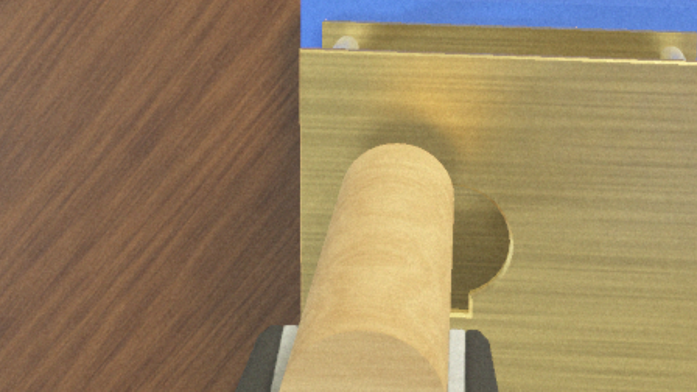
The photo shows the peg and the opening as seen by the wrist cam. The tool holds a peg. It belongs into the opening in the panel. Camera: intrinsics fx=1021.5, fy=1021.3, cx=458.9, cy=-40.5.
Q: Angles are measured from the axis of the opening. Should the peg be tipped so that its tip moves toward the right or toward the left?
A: Its tip should move toward the right.
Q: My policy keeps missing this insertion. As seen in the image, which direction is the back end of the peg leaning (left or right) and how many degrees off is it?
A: Right, 3 degrees
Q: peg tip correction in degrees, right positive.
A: 3
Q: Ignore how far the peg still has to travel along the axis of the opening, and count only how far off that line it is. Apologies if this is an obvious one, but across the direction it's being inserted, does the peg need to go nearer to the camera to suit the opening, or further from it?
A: further
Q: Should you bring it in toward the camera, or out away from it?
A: Out away from it
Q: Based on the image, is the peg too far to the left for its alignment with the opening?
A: Yes
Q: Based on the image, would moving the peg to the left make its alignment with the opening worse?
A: Yes
